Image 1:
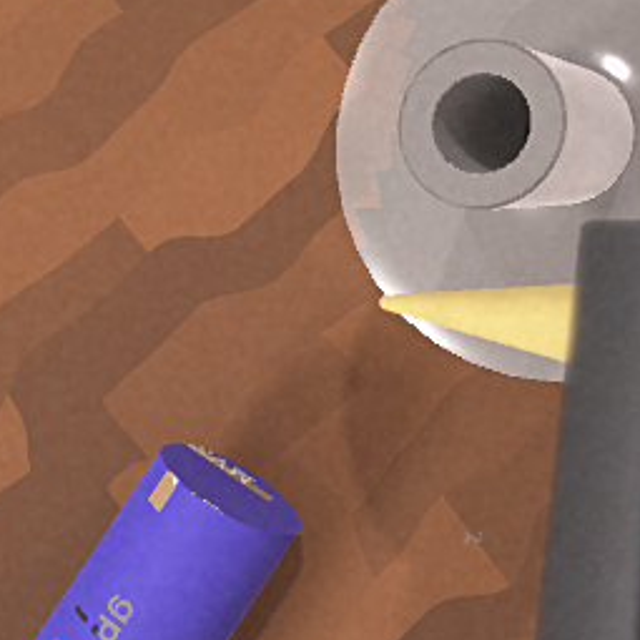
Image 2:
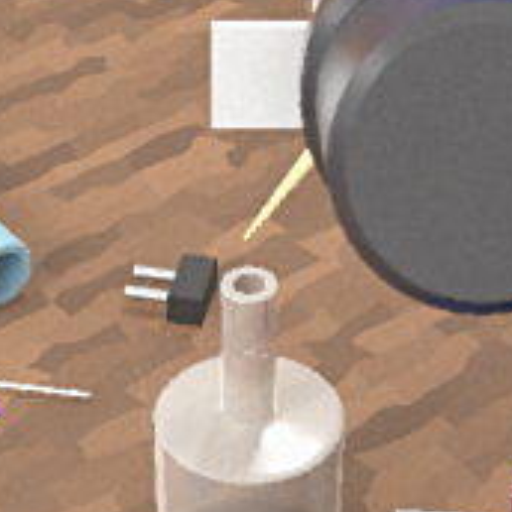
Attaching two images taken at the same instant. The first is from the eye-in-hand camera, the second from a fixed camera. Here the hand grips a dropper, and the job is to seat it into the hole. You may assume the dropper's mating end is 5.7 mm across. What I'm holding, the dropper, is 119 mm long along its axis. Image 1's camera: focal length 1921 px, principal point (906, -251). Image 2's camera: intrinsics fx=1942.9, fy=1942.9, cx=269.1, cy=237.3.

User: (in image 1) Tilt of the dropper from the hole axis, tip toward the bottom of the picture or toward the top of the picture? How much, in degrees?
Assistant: down, 1 degree

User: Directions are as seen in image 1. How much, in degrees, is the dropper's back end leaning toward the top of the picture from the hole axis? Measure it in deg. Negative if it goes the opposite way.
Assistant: 1

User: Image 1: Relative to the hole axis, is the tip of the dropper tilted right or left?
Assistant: left

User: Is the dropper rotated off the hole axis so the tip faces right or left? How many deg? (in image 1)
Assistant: left, 33 degrees

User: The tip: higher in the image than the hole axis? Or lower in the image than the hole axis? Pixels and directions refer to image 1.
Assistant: lower

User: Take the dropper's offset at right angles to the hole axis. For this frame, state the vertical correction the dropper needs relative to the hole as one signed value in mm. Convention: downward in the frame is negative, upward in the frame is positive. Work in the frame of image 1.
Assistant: +15 mm
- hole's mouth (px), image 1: (481, 123)
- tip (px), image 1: (386, 302)
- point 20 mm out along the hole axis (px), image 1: (431, 116)
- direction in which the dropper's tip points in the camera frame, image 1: [-0.54, 0.20, 0.82]
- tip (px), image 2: (245, 238)
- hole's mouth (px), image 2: (249, 283)
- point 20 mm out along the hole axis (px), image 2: (249, 227)
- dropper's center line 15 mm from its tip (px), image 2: (276, 200)
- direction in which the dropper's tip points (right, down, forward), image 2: [-0.55, 0.67, 0.50]
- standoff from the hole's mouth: 28 mm
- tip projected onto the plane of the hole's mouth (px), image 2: (245, 317)
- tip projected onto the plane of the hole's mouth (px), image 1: (464, 283)

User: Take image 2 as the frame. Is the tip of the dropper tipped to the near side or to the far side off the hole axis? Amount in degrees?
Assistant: near side, 1 degree
